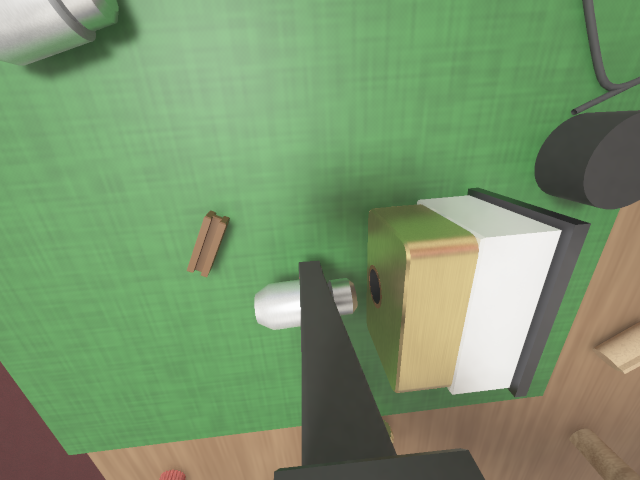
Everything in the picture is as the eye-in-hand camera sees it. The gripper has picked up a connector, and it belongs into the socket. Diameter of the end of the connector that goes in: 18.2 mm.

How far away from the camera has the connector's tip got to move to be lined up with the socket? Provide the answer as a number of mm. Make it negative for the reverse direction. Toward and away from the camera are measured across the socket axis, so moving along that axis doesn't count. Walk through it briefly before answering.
Tip at (354, 295), socket at (374, 286)
Gap along the axis ≈ 12.2 mm
Pushed straight in, it lands at (378, 292)
Its miss has a component of 2.4 px towards the camera
Scale that way ≈ 0.52 px/mm
Offset = 2.4 / 0.52 = 4.6 mm
Answer: 4.6
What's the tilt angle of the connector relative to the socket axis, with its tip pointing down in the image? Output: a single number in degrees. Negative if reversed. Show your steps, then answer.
Tip at (354, 295)
30 mm back along its center line: (295, 303)
If it were straight, that would be at (295, 301)
The difference has a component of 1.9 px down in the image
At about 2.04 px/mm, that's 1.9 / 2.04 = 0.9 mm
Its back end leans asin(0.9 / 30) = 2° that way, so its tip points up in the image
Answer: -2
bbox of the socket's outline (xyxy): [369, 269, 380, 304]
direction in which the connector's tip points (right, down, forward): [0.99, -0.13, 0.03]
